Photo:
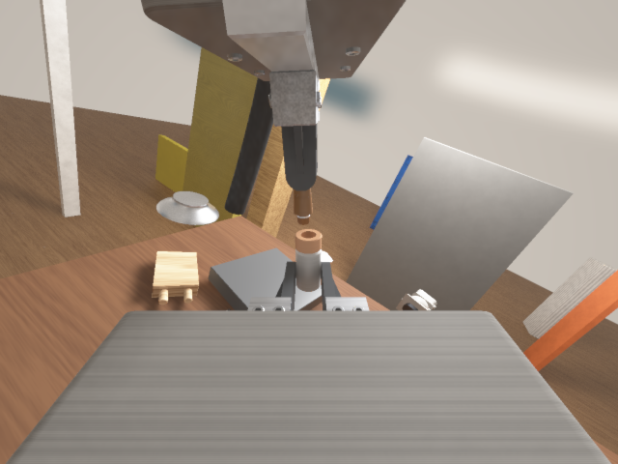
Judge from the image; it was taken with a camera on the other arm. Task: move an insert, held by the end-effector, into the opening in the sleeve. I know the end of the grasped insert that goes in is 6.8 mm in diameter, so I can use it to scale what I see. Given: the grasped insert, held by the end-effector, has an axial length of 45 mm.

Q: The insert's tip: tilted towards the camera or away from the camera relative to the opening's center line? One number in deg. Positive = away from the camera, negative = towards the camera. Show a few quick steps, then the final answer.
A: If it were straight, the insert would be seen about 66° from end-on
It's seen about 66° from end-on
Its tail end leans 66 - 66 = 0°
Answer: 0
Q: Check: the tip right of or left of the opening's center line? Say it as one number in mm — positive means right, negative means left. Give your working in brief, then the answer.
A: Tip at (303, 222), opening at (308, 234)
Gap along the axis ≈ 2.2 mm
Pushed straight in, it lands at (303, 226)
Its miss has a component of 4.6 px left
Scale that way ≈ 1.9 px/mm
Offset = 4.6 / 1.9 = 2.4 mm
Answer: -2.4
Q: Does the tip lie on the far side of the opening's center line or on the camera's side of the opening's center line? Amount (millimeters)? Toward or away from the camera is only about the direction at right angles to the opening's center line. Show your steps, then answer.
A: Tip at (303, 222), opening at (308, 234)
Gap along the axis ≈ 2.2 mm
Pushed straight in, it lands at (303, 226)
Its miss has a component of 8.0 px away from the camera
Scale that way ≈ 0.84 px/mm
Offset = 8.0 / 0.84 = 9.5 mm
Answer: 9.5 mm to the far side
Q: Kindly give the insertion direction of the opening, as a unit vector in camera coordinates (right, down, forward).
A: [0.00, 0.90, 0.44]
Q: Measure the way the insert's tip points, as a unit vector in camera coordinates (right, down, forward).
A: [0.03, 0.90, 0.43]
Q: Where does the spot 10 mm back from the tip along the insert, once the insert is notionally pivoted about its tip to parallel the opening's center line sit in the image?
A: (303, 205)
